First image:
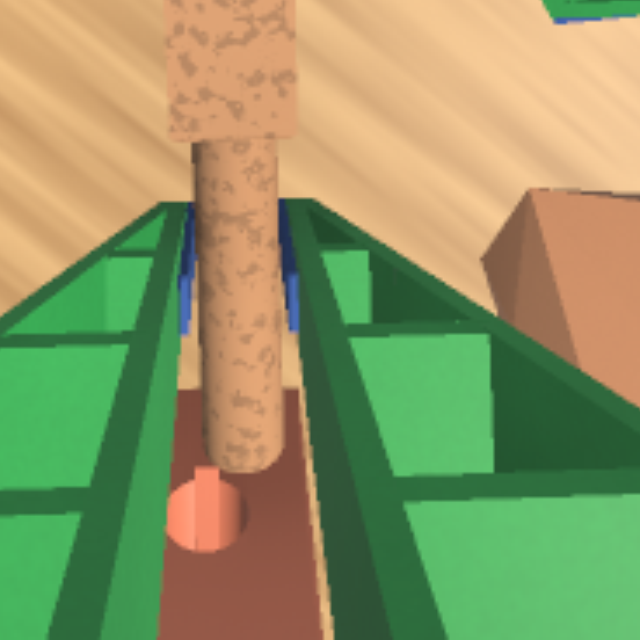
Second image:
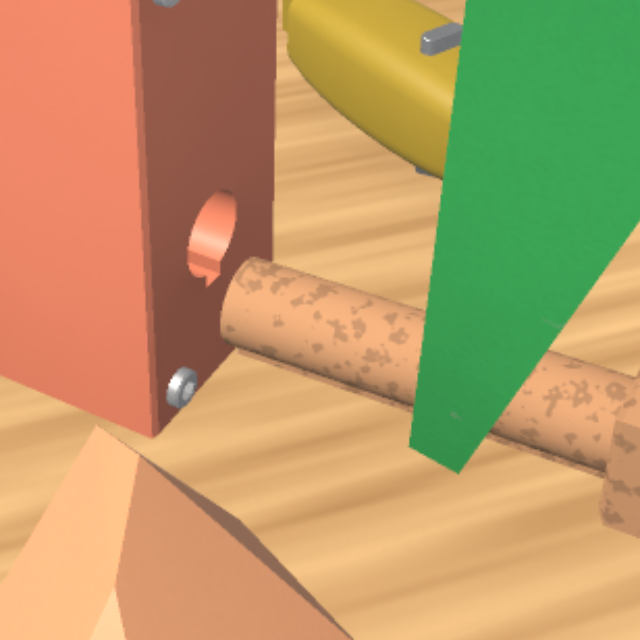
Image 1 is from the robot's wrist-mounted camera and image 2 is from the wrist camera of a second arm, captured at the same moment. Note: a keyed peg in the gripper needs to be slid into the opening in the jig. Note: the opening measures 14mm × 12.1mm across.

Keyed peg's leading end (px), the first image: x=243, y=440
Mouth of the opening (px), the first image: x=205, y=513
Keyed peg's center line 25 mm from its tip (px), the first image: x=238, y=283
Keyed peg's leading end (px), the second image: x=242, y=301
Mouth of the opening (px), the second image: x=212, y=233
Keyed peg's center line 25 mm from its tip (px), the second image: x=423, y=360
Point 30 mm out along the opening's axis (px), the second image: x=422, y=308
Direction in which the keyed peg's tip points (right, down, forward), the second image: [-0.90, -0.28, 0.34]
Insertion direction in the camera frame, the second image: [-0.88, -0.31, 0.35]
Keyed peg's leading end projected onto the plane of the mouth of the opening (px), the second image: x=191, y=281
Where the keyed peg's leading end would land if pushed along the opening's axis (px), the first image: x=243, y=487
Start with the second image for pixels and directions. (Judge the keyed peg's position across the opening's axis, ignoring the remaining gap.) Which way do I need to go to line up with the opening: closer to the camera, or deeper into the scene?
Deeper into the scene.
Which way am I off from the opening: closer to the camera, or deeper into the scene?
Closer to the camera.
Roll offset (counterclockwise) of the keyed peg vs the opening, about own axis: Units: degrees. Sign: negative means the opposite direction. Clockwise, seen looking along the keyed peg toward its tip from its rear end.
0.0
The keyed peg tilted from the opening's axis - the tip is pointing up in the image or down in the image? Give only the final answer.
Down
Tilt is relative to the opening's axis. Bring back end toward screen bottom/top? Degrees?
Toward screen bottom, 2.0°
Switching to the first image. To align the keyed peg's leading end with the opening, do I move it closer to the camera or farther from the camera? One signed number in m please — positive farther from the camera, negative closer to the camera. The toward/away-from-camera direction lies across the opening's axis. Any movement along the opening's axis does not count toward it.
-0.0044
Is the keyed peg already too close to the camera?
No
